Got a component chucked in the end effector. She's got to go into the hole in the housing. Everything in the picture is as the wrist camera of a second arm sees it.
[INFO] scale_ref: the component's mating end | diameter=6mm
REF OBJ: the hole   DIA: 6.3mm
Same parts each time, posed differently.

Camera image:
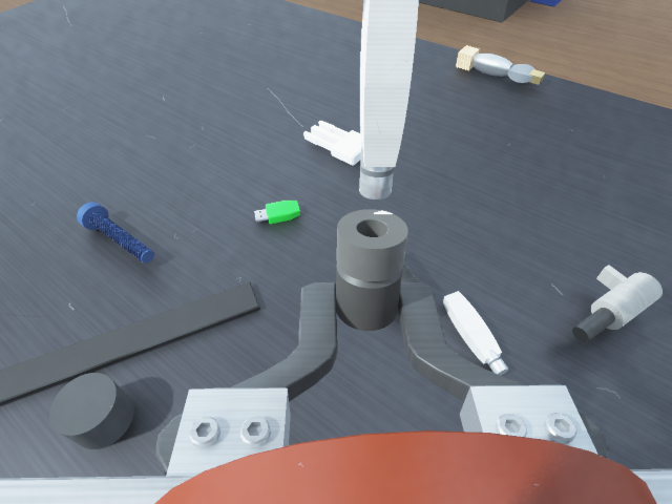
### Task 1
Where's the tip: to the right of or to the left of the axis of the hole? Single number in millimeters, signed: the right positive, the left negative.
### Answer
0.0

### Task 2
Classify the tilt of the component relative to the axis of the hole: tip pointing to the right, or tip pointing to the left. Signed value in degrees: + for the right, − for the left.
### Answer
0

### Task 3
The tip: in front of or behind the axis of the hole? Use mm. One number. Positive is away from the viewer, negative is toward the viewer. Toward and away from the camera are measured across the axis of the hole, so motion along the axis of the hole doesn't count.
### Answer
0.0

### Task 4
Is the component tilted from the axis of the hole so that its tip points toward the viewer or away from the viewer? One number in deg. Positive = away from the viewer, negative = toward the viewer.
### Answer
0

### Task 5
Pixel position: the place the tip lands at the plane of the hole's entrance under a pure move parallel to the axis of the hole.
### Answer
(372, 227)

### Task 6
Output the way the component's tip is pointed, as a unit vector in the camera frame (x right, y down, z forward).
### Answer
[-0.01, 0.80, 0.60]

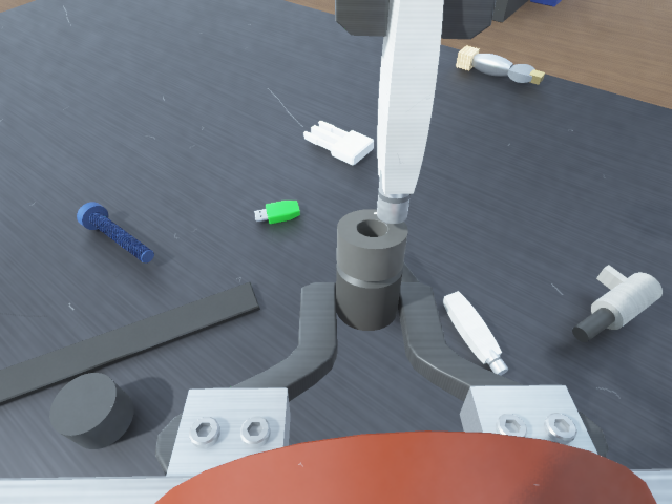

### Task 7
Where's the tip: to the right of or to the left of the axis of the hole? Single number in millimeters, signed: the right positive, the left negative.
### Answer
3.6

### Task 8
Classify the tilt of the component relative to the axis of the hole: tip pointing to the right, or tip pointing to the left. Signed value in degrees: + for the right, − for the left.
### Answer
0

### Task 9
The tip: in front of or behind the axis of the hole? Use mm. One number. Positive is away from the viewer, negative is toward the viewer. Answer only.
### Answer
0.9

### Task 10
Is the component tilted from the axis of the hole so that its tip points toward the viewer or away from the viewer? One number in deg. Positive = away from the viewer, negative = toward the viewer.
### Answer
0

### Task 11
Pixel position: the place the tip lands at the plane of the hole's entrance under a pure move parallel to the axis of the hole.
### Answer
(390, 226)

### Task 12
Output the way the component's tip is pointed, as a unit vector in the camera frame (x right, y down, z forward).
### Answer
[-0.01, 0.80, 0.60]

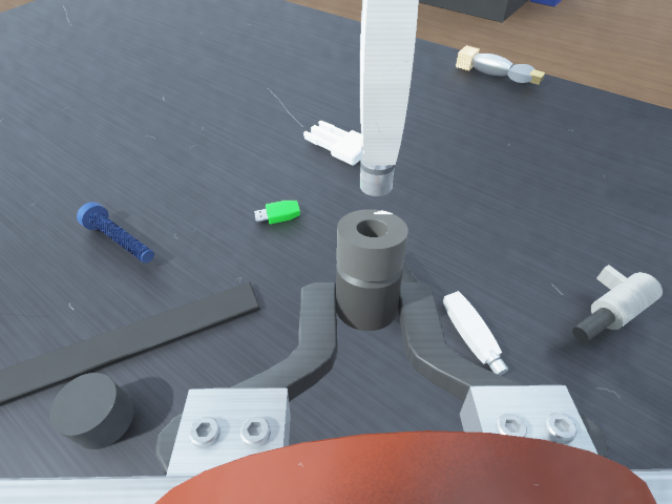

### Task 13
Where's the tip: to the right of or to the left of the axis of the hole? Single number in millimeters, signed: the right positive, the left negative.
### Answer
0.1

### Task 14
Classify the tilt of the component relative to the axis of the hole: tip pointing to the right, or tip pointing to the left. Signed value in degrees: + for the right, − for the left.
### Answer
0

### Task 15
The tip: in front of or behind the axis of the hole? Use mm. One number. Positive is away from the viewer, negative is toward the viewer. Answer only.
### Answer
0.0

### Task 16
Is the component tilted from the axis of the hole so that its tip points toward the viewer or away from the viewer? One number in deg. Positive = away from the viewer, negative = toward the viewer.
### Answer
5

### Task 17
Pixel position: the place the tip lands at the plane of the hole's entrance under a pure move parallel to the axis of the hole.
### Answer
(372, 227)

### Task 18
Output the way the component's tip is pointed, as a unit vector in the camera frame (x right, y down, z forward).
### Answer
[0.00, 0.74, 0.67]

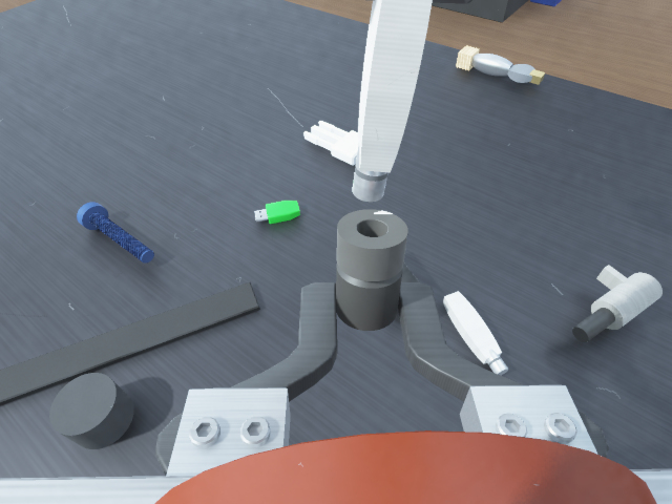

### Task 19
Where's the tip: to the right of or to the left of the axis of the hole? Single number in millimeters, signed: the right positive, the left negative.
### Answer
-1.4

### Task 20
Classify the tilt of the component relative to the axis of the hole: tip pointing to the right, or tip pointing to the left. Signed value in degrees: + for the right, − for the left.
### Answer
-5

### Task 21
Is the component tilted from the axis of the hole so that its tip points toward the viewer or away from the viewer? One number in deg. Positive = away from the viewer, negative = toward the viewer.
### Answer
4

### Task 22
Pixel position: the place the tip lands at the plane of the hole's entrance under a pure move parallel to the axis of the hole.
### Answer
(365, 227)

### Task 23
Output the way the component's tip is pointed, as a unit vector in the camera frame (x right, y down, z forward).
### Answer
[-0.09, 0.74, 0.67]

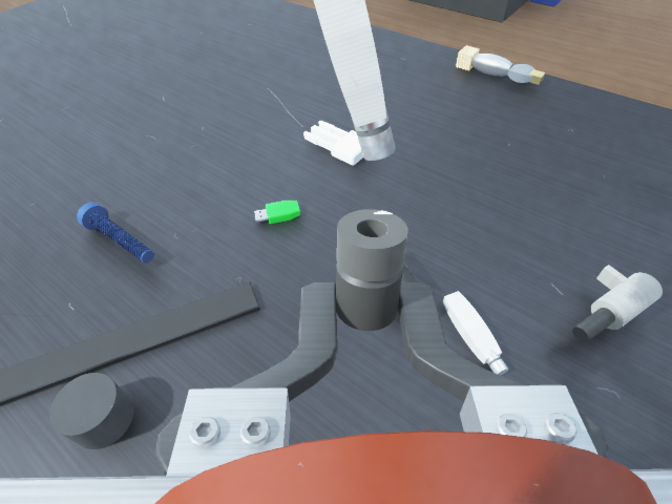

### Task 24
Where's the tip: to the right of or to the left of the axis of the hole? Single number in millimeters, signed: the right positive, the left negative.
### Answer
0.2

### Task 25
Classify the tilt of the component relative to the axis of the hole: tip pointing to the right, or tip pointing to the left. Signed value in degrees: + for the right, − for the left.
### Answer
18

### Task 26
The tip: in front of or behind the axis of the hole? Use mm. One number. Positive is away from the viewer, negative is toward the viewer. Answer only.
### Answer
1.8

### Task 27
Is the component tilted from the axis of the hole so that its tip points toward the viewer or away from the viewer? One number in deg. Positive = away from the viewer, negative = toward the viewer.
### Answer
-2

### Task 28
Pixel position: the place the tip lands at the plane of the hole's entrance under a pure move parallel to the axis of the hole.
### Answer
(374, 223)

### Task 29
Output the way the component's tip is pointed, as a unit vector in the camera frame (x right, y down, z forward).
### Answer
[0.29, 0.80, 0.53]

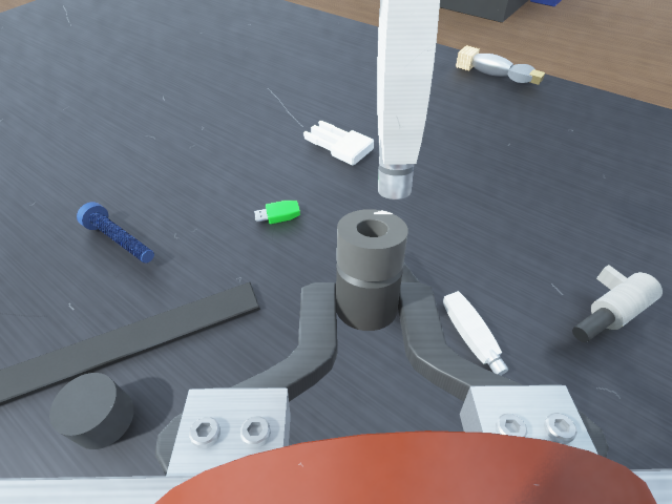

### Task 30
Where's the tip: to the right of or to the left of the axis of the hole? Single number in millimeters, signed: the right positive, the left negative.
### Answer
3.5

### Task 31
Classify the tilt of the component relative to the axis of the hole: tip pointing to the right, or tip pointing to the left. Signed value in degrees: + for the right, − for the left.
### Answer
2

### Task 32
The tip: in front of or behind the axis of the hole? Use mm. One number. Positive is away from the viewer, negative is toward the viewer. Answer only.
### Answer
-2.4

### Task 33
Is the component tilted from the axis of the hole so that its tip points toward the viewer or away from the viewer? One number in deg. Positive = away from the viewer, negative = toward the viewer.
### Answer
-1

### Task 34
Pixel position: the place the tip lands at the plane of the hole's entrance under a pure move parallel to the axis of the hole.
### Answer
(389, 236)

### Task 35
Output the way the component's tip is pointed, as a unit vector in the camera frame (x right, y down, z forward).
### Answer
[0.01, 0.81, 0.58]

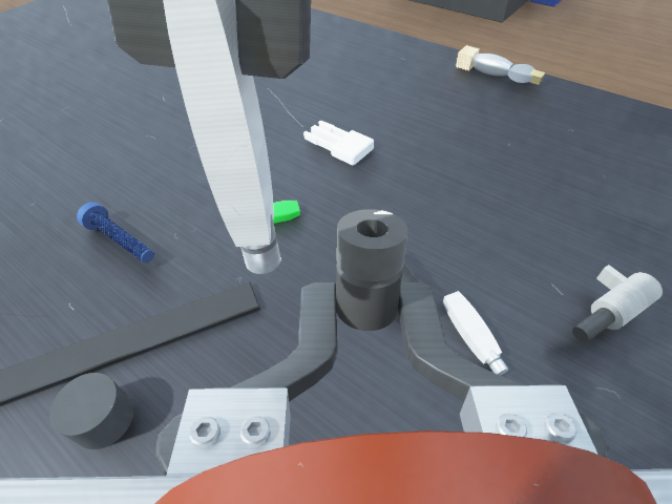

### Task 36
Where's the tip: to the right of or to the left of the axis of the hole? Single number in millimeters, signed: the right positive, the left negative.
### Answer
-20.1

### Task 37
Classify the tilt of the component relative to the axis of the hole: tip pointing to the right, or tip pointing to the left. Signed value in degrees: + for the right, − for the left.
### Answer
5

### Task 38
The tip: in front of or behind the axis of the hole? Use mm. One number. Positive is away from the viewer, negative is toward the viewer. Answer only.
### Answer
-12.8

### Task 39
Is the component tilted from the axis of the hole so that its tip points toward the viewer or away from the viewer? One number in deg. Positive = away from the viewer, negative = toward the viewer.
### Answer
4

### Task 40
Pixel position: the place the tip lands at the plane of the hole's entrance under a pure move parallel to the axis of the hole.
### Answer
(264, 269)

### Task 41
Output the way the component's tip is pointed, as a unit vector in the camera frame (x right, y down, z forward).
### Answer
[0.07, 0.75, 0.66]

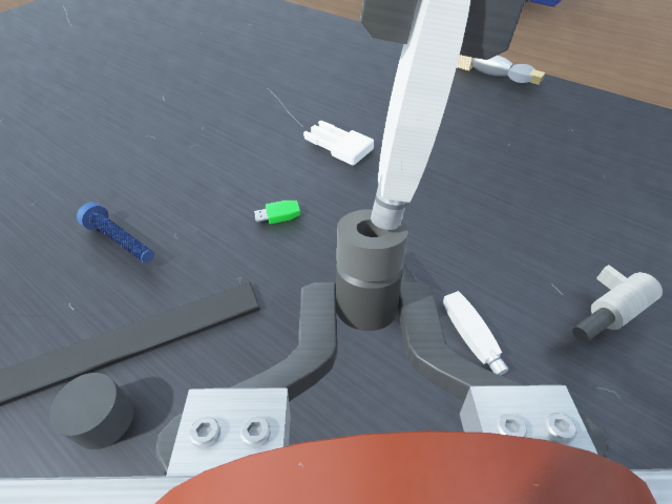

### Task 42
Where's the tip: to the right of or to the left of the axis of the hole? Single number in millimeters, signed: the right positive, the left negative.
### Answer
2.4

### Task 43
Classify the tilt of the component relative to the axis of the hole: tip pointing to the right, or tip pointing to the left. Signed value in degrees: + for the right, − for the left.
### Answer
-8

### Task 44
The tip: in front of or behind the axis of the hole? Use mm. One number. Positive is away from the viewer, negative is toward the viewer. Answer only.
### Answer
0.9

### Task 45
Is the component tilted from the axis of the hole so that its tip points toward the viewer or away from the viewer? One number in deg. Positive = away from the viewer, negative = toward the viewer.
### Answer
-2

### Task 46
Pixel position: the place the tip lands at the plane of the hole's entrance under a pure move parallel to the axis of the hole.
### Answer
(384, 226)

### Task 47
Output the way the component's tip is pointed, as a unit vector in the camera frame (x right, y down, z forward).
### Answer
[-0.15, 0.80, 0.58]
